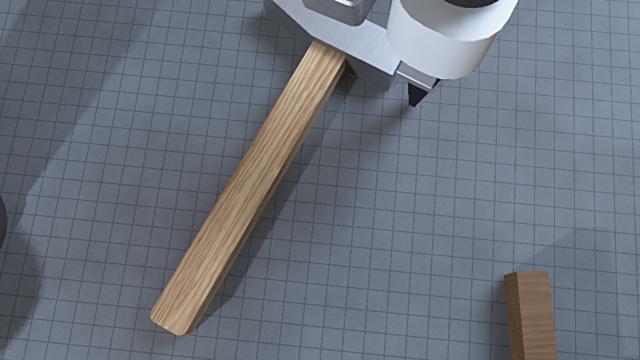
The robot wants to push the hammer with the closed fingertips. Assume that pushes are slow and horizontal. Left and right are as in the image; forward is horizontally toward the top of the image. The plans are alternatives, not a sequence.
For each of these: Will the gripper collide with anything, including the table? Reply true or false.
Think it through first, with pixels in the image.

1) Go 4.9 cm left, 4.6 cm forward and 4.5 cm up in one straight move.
Path of the gripper's tip: (414, 100) to (355, 20)
Height above the table: 0.5 cm to 5.1 cm
After 2.4 cm, a finger hits the hammer at (395, 69).
Answer: true

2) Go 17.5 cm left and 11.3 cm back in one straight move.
Path of the gripper's tip: (414, 100) to (187, 241)
Height above the table: 0.5 cm to 0.6 cm
After 12.3 cm, a finger hits the hammer at (272, 182).
Answer: true

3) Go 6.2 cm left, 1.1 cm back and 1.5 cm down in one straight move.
Path of the gripper's tip: (414, 100) to (336, 120)
Height above the table: 0.5 cm to -1.0 cm
After 2.3 cm, a finger hits the table at (390, 104).
Answer: true
